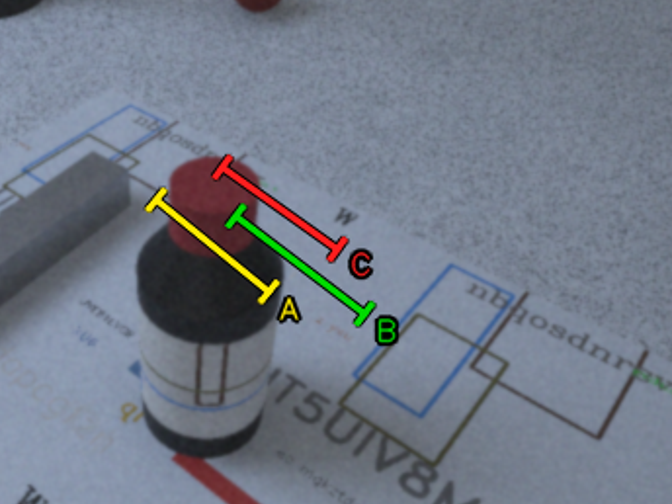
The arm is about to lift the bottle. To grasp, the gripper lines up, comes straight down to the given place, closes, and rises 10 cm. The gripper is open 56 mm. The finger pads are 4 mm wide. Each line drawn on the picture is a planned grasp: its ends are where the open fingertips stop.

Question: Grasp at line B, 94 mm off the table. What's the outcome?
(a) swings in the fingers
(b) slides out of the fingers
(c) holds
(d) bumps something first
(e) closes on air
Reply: d
